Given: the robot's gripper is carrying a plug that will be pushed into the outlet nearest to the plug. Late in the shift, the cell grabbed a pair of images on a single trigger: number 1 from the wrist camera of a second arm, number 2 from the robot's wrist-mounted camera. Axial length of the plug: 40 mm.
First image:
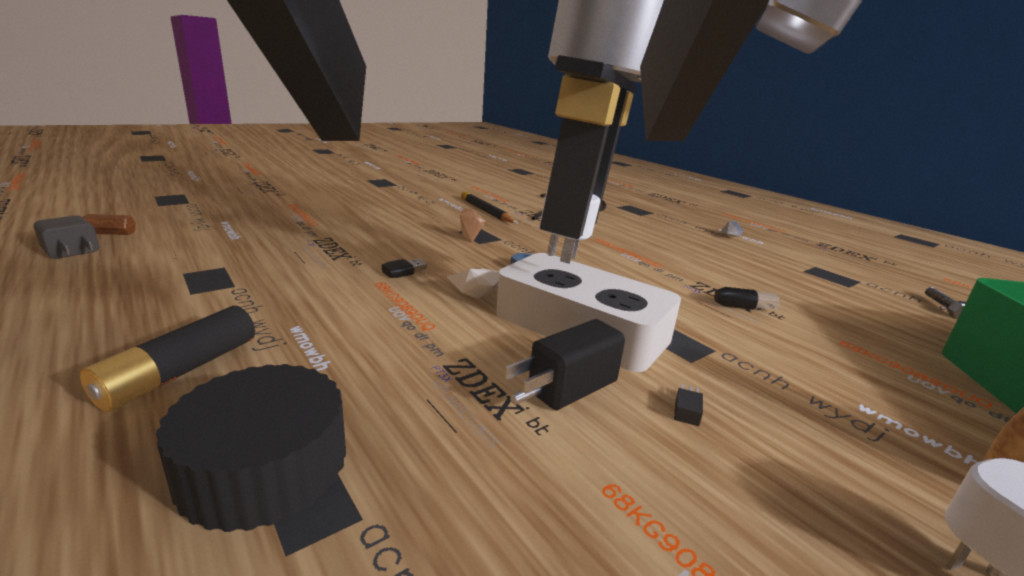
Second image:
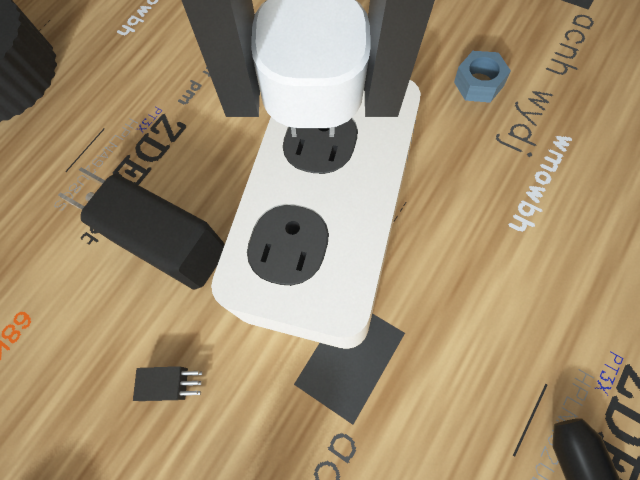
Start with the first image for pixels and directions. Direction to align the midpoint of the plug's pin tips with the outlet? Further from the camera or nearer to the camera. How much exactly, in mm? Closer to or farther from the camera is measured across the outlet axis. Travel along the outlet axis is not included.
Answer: Further, 1.2 mm

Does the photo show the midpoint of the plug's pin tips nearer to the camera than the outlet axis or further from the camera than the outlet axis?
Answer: Nearer

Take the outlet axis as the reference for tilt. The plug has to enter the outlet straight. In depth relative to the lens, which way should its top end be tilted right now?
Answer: Toward the lens

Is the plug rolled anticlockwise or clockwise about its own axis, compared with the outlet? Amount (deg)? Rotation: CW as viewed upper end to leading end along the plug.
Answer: Anticlockwise, 15°

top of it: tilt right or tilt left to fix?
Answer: left

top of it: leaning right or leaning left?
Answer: right
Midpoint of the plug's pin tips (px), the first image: (559, 257)
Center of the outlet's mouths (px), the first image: (557, 278)
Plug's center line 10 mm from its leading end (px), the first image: (563, 242)
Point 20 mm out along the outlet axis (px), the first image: (561, 247)
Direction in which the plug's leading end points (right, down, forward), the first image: [-0.18, 0.92, 0.35]
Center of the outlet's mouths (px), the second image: (320, 138)
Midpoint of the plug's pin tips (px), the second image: (313, 115)
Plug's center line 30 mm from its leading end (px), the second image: (311, 57)
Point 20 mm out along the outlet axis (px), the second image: (315, 104)
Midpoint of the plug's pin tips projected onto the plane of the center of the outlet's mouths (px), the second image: (316, 138)
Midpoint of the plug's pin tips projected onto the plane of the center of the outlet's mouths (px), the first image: (556, 278)
